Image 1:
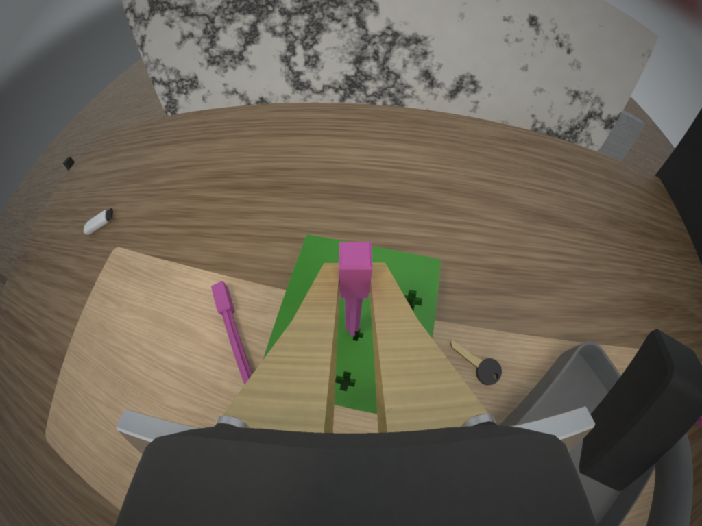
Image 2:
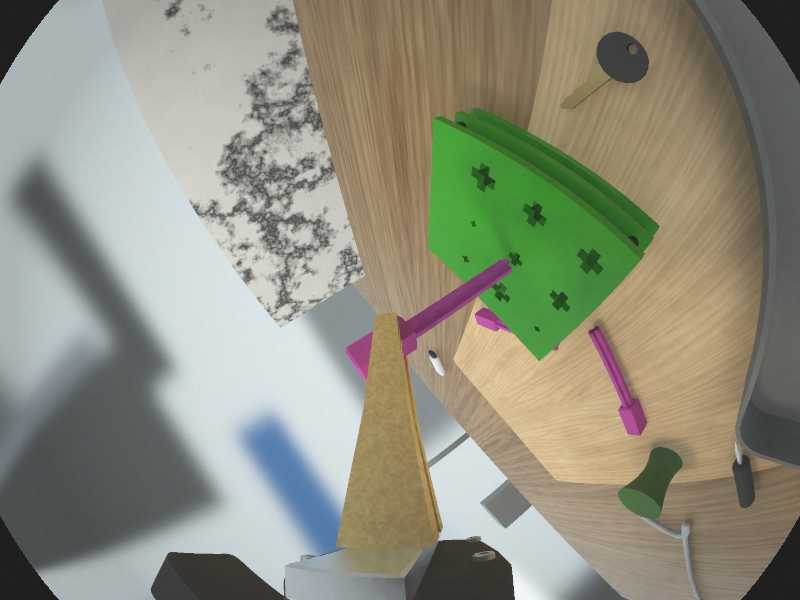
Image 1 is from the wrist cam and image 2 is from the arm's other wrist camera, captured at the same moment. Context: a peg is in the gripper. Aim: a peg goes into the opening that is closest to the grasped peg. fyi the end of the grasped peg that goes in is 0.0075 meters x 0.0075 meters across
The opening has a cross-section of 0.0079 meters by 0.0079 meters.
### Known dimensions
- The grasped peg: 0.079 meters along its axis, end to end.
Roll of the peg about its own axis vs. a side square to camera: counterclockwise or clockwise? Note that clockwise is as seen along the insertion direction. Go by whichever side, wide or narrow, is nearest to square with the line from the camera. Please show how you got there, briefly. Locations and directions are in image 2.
Across its tip, its midline runs from [500, 261] to [512, 270]
Square to the camera, that would run from [501, 259] to [510, 272]
So it's rolled about 34° counterclockwise
Final answer: Counterclockwise
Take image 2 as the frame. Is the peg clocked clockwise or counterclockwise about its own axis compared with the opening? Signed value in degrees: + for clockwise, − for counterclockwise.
-13
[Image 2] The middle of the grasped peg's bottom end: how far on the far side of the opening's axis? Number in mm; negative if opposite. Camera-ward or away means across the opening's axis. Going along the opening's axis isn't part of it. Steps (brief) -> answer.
Image 2: tip at [506, 265], opening at [515, 259]
Image 1: tip at [352, 329], opening at [356, 334]
Let g be the gap along the axis, d the offset away from image 2's camera, and s the offset downward in image 2
s ≈ -0.1 mm
In image 2 it looks 5.3 mm out along the axis: 0.77 g + 0.64 d = 5.3
In image 1 it looks -2.5 mm across the axis (right is positive): -0.85 d - 0.52 s = -2.5
Solving: g = 4.4 mm, d = 3.0 mm
Final answer: 3.0
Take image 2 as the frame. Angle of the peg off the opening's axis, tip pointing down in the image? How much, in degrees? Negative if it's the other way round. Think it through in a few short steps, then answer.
Tip at [506, 265]
50 mm back along its center line: [419, 324]
If it were straight, that would be at [420, 326]
The difference has a component of 2.8 px up in the image
At about 2.59 px/mm, that's 2.8 / 2.59 = 1.1 mm
Its tail end leans asin(1.1 / 50) = 1° that way, so its tip points down in the image
Final answer: 1
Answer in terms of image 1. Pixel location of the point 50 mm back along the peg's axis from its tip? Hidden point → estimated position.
[353, 292]
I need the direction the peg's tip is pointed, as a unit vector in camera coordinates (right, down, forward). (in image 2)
[0.82, -0.50, 0.29]
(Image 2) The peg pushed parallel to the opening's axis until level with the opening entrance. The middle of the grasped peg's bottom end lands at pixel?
[512, 261]
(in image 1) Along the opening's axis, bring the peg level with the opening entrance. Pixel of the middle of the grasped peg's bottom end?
[352, 331]
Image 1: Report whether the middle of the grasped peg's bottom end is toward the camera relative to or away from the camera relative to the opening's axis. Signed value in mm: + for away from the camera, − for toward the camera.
1.7
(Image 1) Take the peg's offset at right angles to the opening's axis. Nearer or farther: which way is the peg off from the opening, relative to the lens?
Farther
